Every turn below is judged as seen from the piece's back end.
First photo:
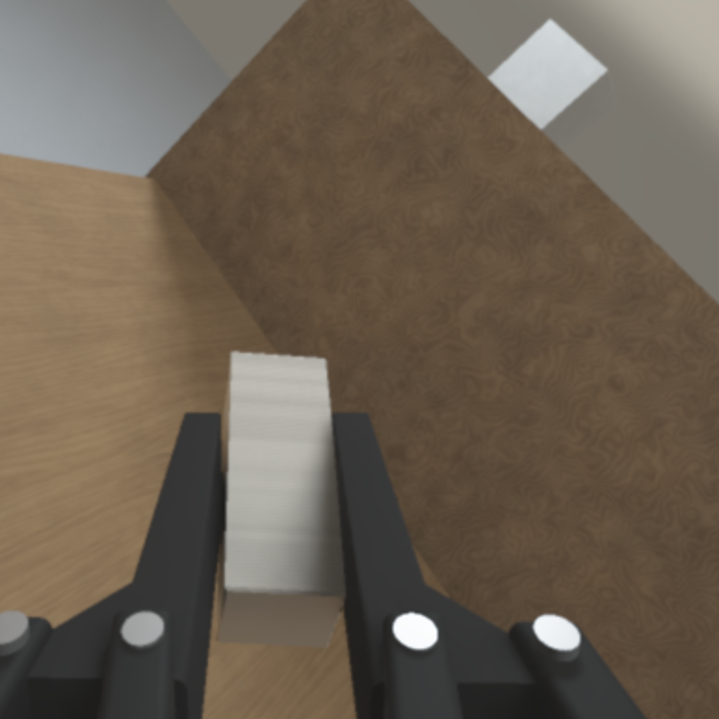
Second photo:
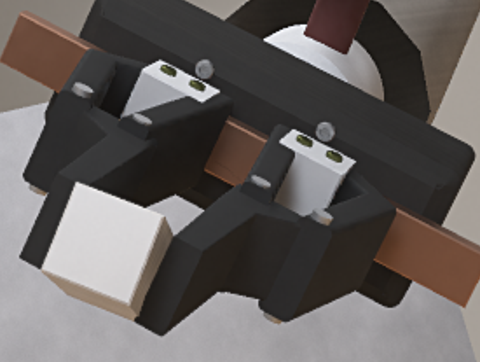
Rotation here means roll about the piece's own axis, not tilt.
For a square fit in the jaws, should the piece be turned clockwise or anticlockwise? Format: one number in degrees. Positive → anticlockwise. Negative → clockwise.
+7

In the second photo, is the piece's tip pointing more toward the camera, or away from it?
Toward
